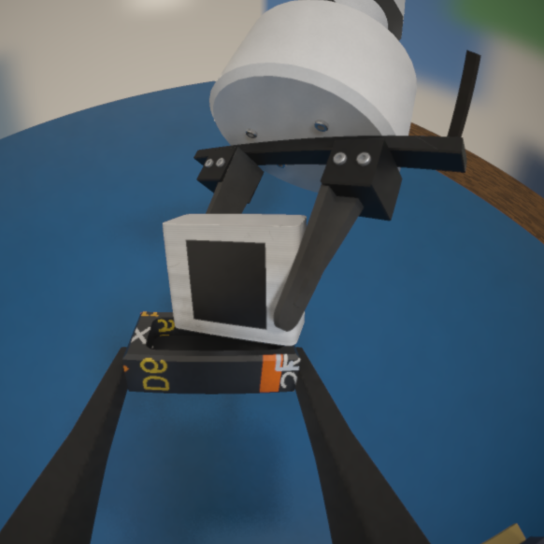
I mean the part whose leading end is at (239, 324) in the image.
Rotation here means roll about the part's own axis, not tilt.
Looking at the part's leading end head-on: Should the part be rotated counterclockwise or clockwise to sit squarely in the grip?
Counterclockwise
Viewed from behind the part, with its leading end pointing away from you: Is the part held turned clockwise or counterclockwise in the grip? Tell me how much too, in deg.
29° counterclockwise
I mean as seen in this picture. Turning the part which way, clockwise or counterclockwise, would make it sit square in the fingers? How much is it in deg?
29° clockwise
